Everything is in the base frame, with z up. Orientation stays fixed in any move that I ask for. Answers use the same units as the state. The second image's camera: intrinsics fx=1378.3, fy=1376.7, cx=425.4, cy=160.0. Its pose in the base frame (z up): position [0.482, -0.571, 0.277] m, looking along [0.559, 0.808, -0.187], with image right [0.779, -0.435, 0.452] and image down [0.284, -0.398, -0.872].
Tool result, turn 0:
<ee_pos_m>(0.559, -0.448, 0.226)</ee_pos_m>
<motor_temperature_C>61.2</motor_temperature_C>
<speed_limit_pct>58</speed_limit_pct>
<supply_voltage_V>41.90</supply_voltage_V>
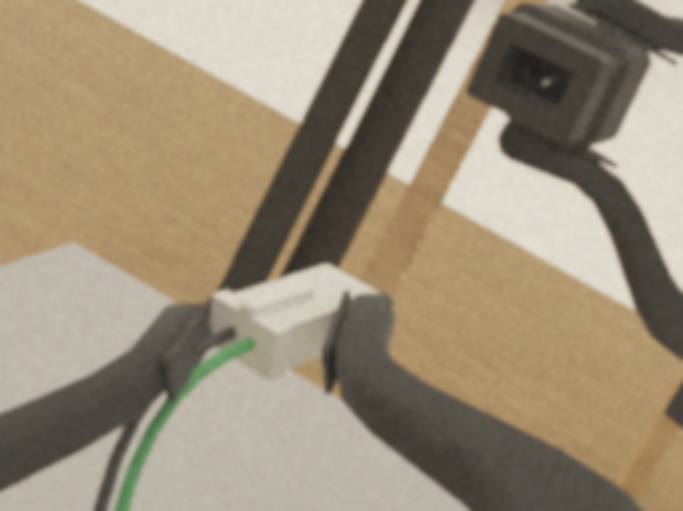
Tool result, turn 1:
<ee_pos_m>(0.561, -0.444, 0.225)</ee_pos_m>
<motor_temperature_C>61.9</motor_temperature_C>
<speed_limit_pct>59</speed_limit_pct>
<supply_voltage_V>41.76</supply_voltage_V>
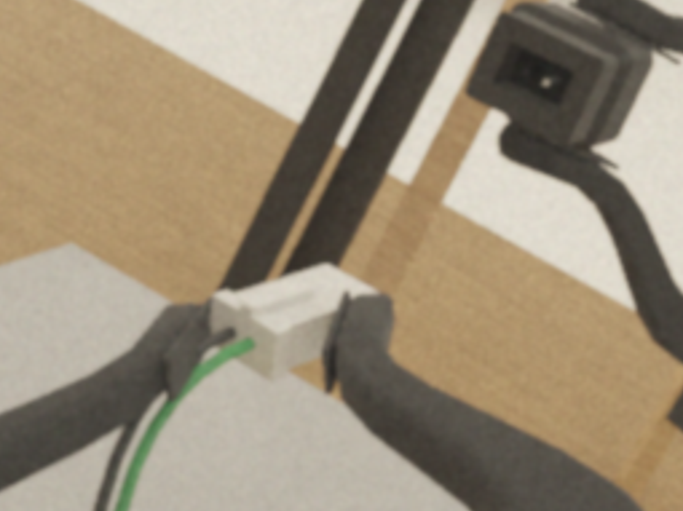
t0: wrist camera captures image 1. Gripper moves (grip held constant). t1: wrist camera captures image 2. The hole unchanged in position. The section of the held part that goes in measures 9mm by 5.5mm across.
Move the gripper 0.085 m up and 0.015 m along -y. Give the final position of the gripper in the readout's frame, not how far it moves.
(0.561, -0.459, 0.310)
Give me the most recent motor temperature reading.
61.9 C
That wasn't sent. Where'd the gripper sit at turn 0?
(0.559, -0.448, 0.226)
